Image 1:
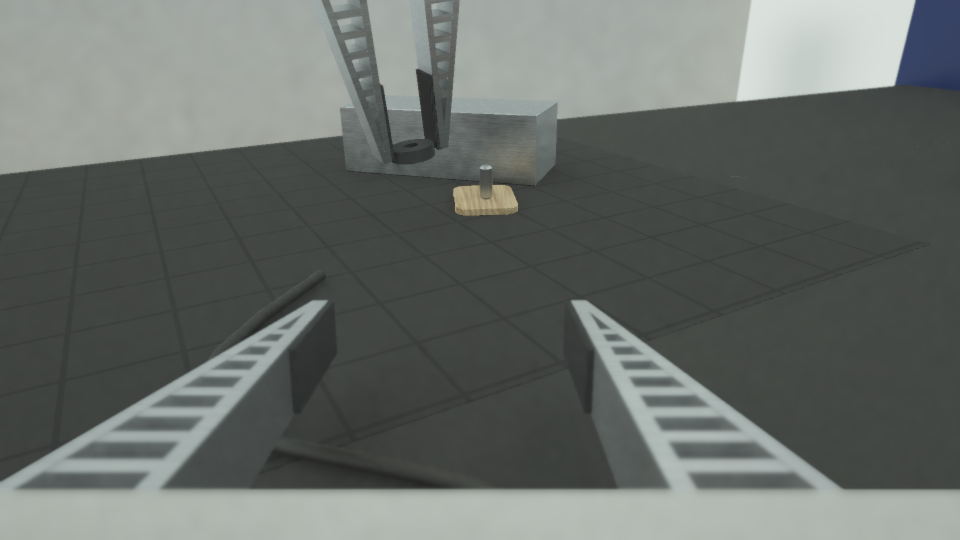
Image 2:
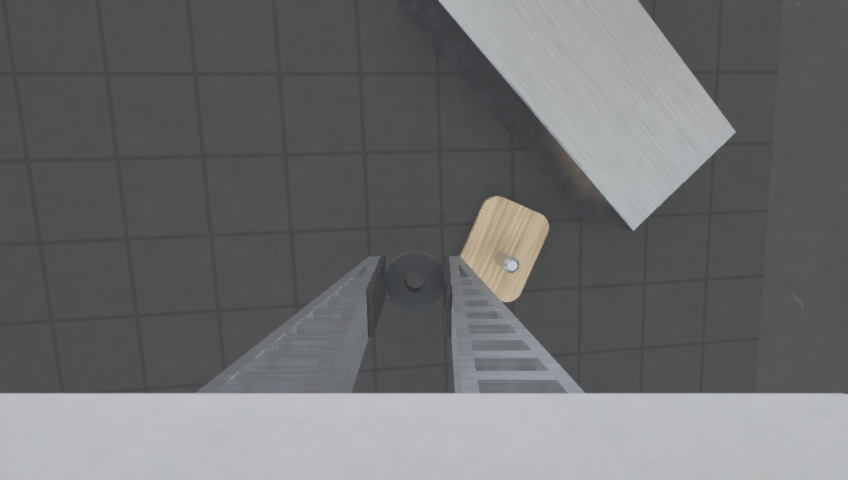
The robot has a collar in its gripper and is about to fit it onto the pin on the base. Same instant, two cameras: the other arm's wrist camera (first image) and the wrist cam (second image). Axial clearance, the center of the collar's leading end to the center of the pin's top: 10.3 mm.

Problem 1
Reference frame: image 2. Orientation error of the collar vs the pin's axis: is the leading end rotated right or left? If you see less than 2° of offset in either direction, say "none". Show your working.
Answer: Leading end at x=415, y=278
10 mm back along its center line: x=414, y=284
If it were straight, that would be at x=417, y=284
The difference has a component of 3.3 px left
At about 2.59 px/mm, that's 3.3 / 2.59 = 1.3 mm
Its tail end leans asin(1.3 / 10) = 7° that way, so its leading end points right
So: right
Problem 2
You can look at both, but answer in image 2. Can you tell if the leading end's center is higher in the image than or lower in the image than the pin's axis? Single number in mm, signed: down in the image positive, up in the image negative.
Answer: 2.1
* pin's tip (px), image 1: x=485, y=165
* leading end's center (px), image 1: x=413, y=157
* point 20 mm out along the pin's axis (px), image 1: x=485, y=129
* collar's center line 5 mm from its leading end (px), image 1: x=411, y=148
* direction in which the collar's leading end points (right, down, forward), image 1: [0.13, 0.88, 0.45]
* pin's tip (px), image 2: x=512, y=265
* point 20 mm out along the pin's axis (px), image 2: x=527, y=275
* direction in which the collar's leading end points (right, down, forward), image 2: [0.00, -0.13, 0.99]
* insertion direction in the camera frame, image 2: [-0.13, -0.13, 0.98]
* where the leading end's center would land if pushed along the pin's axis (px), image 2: x=413, y=273
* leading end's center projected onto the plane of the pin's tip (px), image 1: x=414, y=176
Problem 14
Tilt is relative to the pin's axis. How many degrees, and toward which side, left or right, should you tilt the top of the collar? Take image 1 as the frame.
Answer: 7 degrees, right
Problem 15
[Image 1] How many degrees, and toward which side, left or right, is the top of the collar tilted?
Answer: 7 degrees, left
